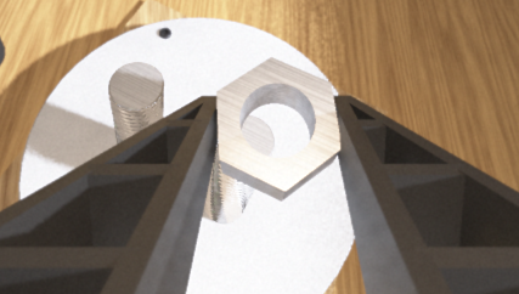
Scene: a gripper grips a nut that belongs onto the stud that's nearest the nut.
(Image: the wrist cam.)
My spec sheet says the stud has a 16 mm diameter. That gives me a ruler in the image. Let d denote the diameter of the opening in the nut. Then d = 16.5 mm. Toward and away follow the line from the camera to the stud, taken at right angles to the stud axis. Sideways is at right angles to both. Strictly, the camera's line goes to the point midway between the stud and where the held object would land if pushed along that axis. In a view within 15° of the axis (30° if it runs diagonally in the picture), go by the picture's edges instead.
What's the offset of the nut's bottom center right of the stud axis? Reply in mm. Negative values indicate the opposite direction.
6.1

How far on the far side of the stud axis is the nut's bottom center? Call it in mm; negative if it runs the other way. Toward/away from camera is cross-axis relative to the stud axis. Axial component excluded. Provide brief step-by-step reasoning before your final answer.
Bottom at (274, 136), stud at (247, 140)
Gap along the axis ≈ 19.5 mm
Pushed straight on, it lands at (261, 165)
Its miss has a component of 17.4 px toward the camera
Scale that way ≈ 3.5 px/mm
Offset = 17.4 / 3.5 = 5.0 mm
=> -5.0

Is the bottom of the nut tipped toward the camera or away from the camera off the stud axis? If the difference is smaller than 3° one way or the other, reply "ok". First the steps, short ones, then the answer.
Bottom at (274, 136)
10 mm back along its center line: (276, 124)
If it were straight, that would be at (283, 119)
The difference has a component of 6.8 px toward the camera
At about 4.1 px/mm, that's 6.8 / 4.1 = 1.7 mm
Its rear end leans asin(1.7 / 10) = 10° that way, so its bottom points away from the camera
=> away
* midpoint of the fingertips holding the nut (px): (276, 109)
